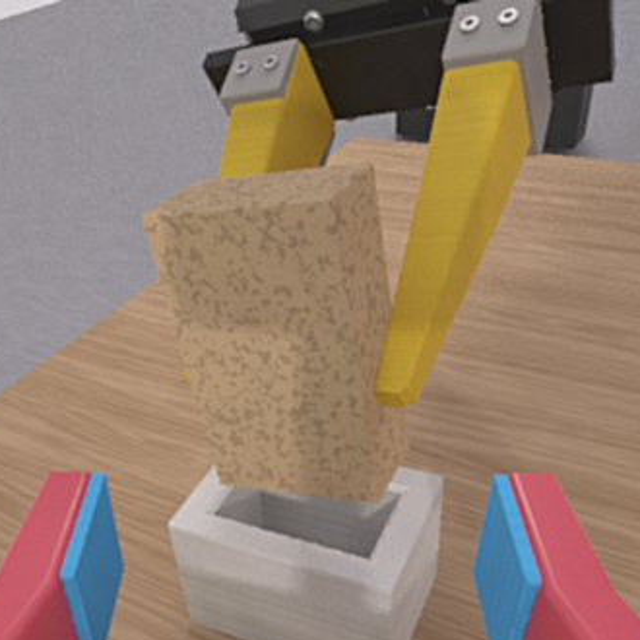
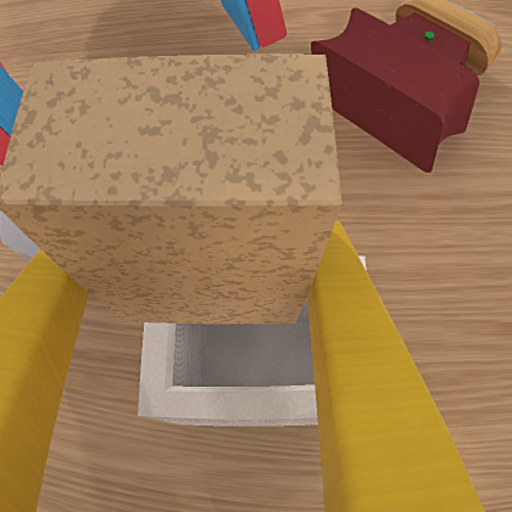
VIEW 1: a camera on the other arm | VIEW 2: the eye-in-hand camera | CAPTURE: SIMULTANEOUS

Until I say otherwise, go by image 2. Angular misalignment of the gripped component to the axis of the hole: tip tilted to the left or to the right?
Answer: left
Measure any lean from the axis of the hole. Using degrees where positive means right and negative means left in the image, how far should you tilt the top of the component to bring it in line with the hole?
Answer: -9°
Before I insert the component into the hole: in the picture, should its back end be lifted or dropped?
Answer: Lifted
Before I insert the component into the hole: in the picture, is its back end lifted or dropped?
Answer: Dropped
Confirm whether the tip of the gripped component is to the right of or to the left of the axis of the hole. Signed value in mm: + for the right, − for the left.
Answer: -6.9
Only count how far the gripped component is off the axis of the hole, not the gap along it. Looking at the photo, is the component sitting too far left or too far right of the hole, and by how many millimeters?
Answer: Too far left, 6.9 mm
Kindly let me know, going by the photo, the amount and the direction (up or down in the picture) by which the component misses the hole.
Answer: Up, 9.2 mm
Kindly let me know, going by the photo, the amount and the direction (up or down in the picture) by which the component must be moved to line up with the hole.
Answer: Down, 9.2 mm
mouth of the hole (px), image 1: (306, 500)
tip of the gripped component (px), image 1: (313, 467)
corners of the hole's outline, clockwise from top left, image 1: (254, 453), (402, 489), (368, 555), (212, 510)
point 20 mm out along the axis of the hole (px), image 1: (302, 438)
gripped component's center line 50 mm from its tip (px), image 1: (268, 254)
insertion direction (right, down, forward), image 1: [0.10, 0.76, 0.64]
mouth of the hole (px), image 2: (253, 338)
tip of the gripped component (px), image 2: (208, 279)
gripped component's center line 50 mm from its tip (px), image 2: (178, 173)
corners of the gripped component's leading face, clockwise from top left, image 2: (129, 236), (292, 236), (295, 323), (122, 321)
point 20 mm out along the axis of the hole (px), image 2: (238, 318)
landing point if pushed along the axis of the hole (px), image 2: (227, 304)
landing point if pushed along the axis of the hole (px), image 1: (317, 531)
